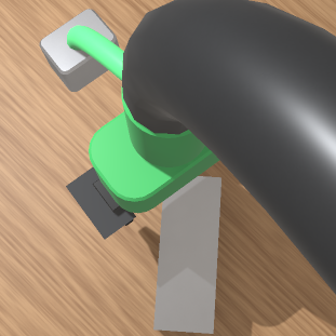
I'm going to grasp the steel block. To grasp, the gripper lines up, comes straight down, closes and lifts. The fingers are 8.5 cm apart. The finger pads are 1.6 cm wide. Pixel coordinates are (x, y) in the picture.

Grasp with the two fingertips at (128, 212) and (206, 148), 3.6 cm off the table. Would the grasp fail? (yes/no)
yes
